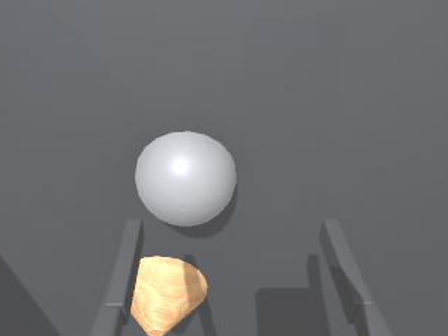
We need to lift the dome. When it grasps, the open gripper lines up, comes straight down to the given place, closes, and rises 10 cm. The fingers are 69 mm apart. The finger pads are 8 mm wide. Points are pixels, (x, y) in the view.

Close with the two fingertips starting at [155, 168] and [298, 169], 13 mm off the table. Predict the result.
A finger hits the dome on the way in.
